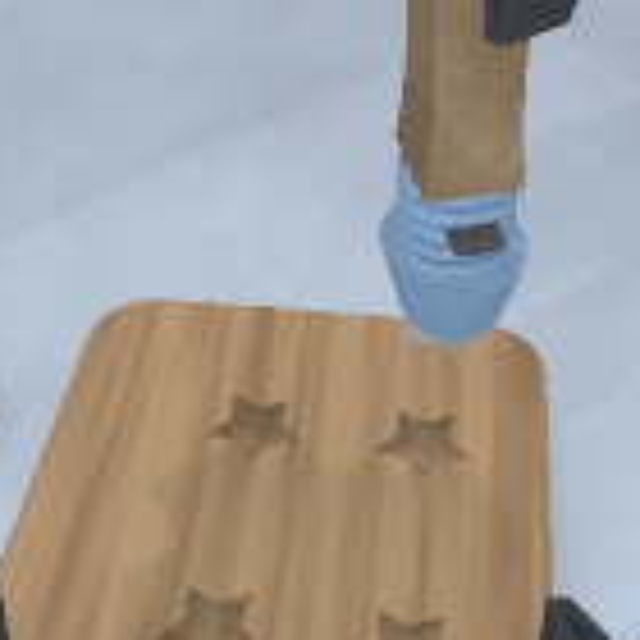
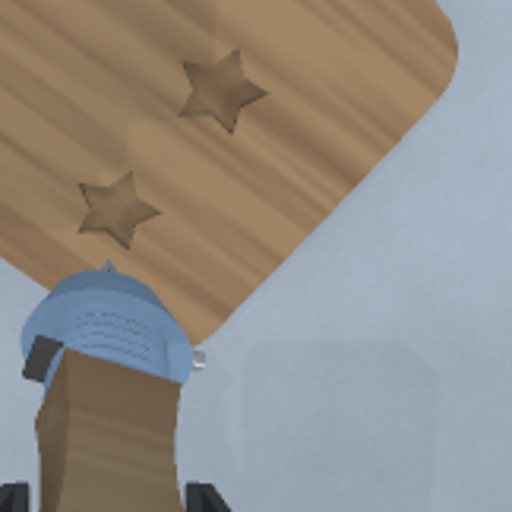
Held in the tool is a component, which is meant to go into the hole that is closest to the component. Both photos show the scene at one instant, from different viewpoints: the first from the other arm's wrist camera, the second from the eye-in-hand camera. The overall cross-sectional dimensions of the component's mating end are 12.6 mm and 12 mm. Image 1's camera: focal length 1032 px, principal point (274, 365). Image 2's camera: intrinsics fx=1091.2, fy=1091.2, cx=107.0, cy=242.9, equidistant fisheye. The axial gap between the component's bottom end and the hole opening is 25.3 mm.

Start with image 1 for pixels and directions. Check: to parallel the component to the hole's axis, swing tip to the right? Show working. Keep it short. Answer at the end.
Tip at (447, 329)
30 mm back along its center line: (458, 156)
If it were straight, that would be at (466, 162)
The difference has a component of 8.8 px to the left
At about 7.88 px/mm, that's 8.8 / 7.88 = 1.1 mm
Its rear end leans asin(1.1 / 30) = 2° that way, so its tip points to the right
Answer: no
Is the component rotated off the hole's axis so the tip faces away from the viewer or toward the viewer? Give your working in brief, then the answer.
Tip at (447, 329)
30 mm back along its center line: (458, 156)
If it were straight, that would be at (466, 162)
The difference has a component of 6.3 px away from the viewer
At about 4.59 px/mm, that's 6.3 / 4.59 = 1.4 mm
Its rear end leans asin(1.4 / 30) = 3° that way, so its tip points toward the viewer
Answer: toward
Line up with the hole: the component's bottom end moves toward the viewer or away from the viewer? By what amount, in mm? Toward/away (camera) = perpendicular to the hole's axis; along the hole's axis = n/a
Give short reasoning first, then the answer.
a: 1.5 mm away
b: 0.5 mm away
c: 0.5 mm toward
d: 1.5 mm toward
Image 1: tip at (447, 329), hole at (423, 442)
Image 2: tip at (107, 293), hole at (115, 210)
Let g be the gap along the axis, d the offset away from image 1's camera, and s the offset to the right in image 1
s ≈ 1.8 mm
In image 1 it looks 17.2 mm out along the axis: 0.63 g + 0.77 d - 0.01 s = 17.2
In image 2 it looks 0.3 mm across the axis (right is positive): 0.84 d - 0.55 s = 0.3
Solving: g = 25.5 mm, d = 1.5 mm
Answer: d
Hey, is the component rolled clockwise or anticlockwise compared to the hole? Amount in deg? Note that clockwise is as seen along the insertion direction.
anticlockwise, 17 degrees
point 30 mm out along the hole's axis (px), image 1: (436, 312)
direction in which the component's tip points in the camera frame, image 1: [0.07, 0.72, 0.69]
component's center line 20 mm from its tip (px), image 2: (107, 365)
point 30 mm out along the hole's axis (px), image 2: (105, 295)
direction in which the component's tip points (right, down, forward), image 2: [0.00, -0.46, 0.89]
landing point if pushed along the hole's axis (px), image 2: (115, 222)
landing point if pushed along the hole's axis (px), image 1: (434, 436)
